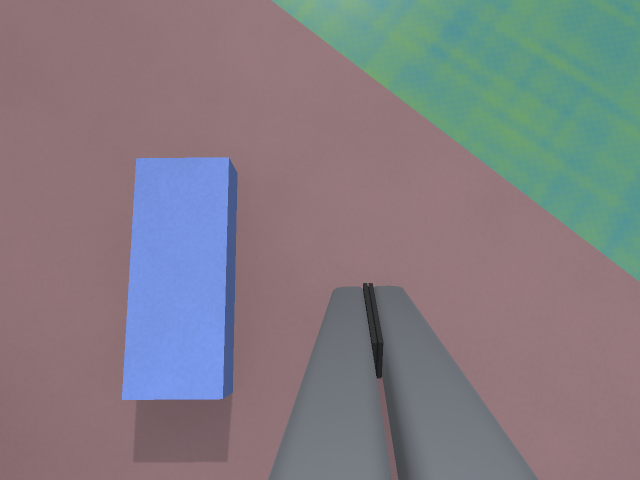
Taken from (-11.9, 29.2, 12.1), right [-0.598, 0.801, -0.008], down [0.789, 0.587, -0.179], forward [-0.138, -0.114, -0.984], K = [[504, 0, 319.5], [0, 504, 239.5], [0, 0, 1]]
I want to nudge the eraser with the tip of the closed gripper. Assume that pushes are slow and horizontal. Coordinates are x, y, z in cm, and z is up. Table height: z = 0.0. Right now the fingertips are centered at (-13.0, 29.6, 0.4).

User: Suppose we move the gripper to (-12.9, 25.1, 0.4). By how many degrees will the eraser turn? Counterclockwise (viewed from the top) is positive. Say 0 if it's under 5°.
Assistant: 27
